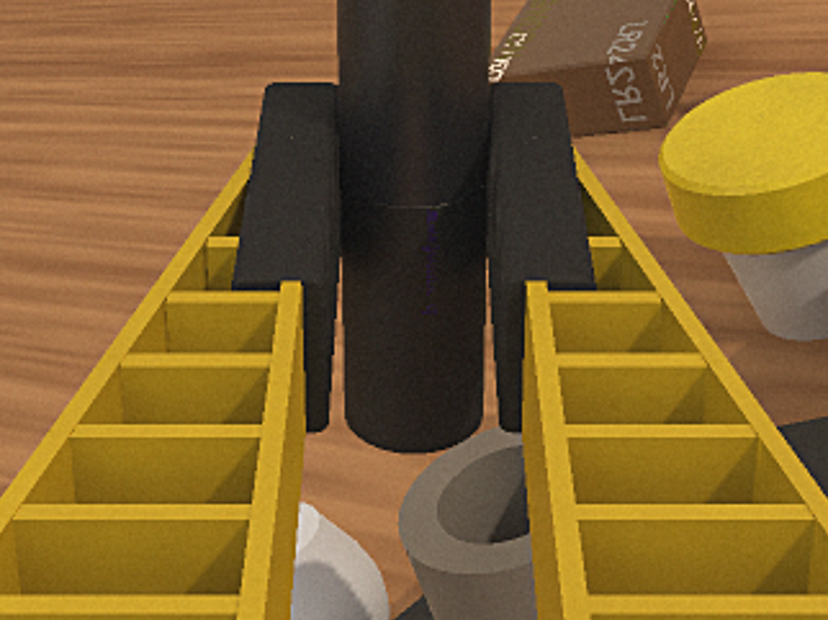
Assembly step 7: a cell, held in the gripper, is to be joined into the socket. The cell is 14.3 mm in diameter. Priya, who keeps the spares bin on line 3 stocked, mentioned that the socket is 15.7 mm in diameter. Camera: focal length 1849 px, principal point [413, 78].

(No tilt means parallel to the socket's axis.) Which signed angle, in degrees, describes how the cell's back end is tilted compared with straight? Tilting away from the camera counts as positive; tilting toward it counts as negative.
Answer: -5°
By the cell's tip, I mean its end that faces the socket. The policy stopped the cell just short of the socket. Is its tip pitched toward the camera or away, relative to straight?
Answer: Its tip is pitched away from the camera.
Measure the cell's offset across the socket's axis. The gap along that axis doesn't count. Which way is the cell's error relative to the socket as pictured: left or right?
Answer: Left
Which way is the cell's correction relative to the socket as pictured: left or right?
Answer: Right
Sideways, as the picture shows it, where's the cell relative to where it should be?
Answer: Too far left
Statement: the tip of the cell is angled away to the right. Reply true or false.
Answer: false
